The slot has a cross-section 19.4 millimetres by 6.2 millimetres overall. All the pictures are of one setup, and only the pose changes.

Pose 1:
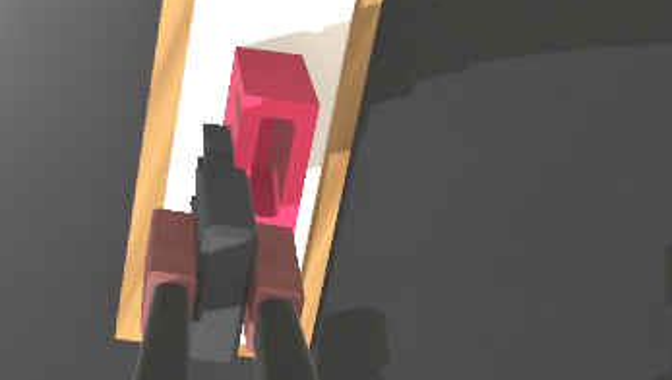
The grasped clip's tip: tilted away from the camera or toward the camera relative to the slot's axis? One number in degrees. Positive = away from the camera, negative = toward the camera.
0
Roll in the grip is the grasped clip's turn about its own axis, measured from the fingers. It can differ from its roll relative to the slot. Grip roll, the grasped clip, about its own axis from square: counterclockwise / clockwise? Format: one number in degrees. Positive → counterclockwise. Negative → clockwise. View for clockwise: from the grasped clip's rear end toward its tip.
0

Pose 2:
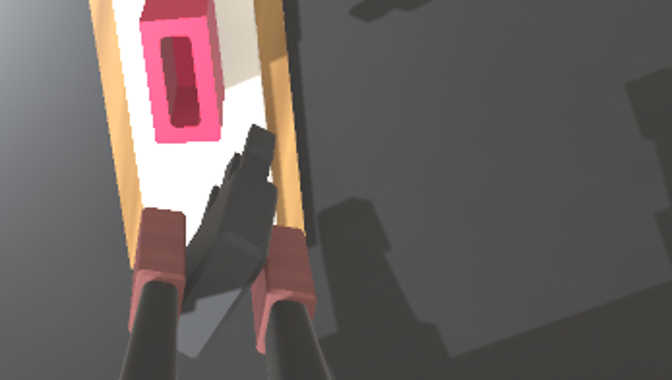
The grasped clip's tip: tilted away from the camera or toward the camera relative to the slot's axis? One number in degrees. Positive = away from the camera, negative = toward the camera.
-1
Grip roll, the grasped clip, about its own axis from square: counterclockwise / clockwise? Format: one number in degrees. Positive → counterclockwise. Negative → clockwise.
-19

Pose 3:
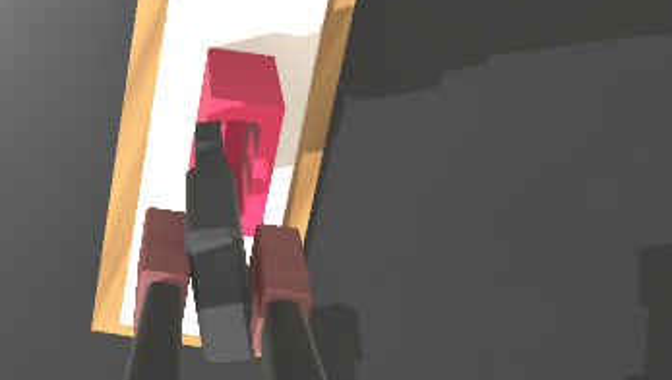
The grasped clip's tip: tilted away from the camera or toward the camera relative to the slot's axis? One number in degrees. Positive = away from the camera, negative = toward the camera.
0
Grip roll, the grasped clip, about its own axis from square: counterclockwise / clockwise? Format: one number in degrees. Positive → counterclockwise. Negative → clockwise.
16

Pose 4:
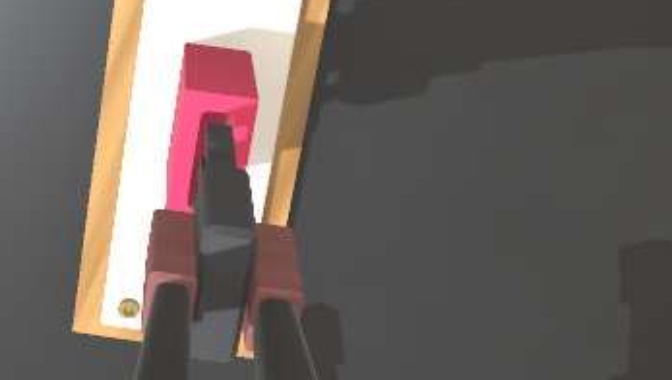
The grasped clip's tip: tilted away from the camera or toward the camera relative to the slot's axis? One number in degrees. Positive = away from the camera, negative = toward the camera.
0
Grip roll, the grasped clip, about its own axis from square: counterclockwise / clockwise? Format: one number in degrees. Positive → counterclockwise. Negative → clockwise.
0

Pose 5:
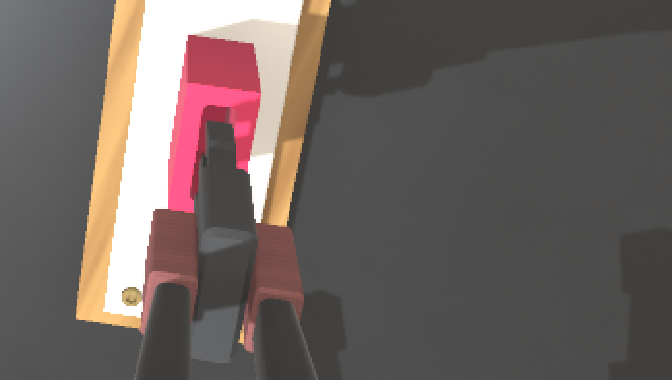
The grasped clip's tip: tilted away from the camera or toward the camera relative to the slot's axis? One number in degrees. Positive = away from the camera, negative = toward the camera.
0
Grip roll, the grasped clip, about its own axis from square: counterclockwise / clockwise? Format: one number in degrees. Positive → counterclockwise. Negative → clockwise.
0

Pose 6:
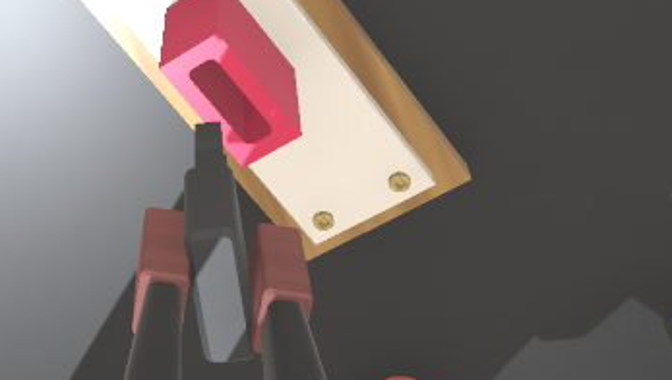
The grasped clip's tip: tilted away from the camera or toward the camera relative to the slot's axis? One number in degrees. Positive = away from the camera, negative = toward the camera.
8
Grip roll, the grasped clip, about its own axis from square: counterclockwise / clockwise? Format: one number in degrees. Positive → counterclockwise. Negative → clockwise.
17

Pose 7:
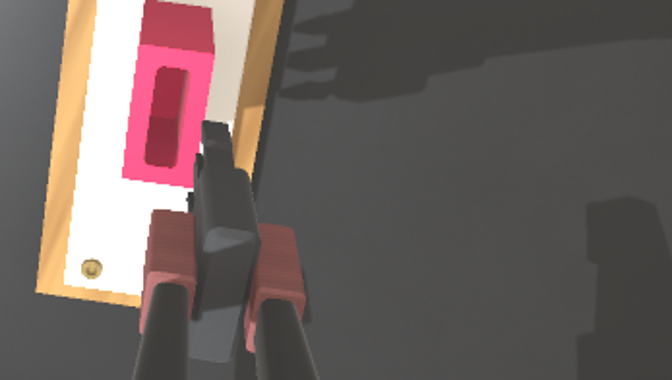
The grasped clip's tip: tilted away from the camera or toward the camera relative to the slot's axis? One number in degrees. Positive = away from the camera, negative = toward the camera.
0
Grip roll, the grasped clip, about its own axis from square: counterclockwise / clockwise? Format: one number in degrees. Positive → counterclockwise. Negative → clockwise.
-2

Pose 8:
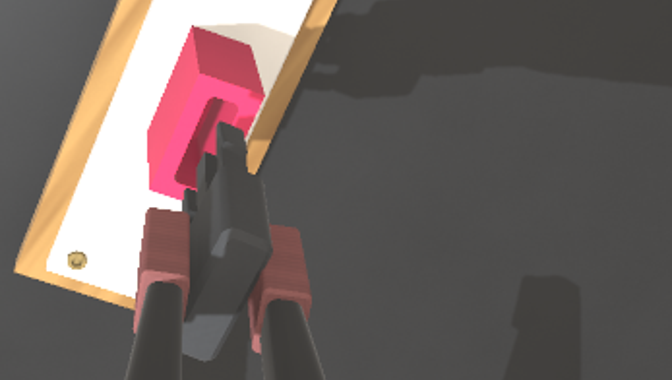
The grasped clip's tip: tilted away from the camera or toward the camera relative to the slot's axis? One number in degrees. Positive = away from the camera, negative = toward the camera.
2
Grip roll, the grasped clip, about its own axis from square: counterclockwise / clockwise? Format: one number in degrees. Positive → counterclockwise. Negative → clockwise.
-16
